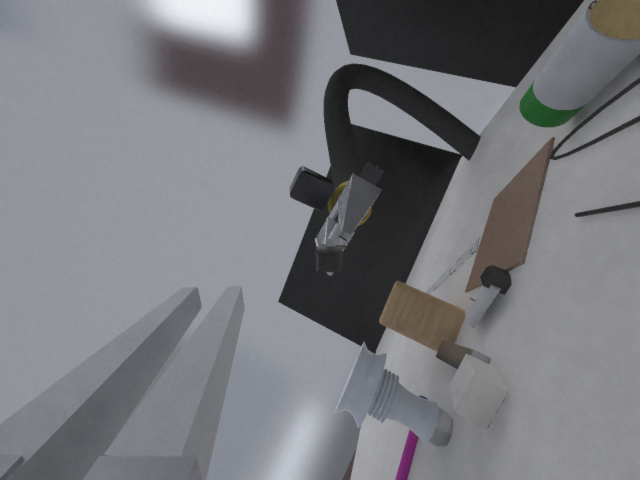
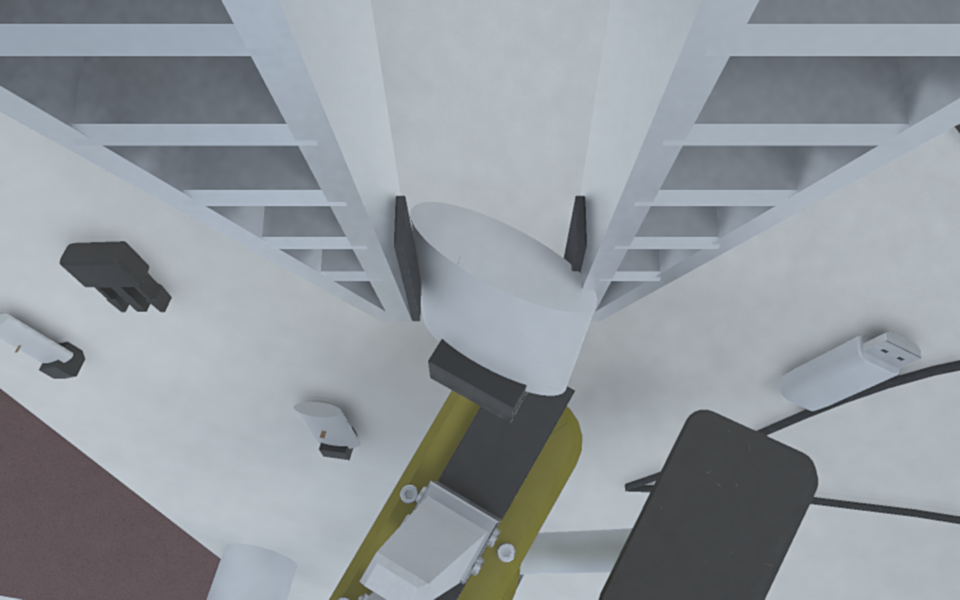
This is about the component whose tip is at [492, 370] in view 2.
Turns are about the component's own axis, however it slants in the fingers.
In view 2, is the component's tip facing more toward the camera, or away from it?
Away
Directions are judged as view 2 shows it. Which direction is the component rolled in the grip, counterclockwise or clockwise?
Clockwise
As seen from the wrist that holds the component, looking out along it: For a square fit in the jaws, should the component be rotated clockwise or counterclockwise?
Counterclockwise
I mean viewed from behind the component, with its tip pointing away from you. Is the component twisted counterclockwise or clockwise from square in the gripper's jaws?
Clockwise
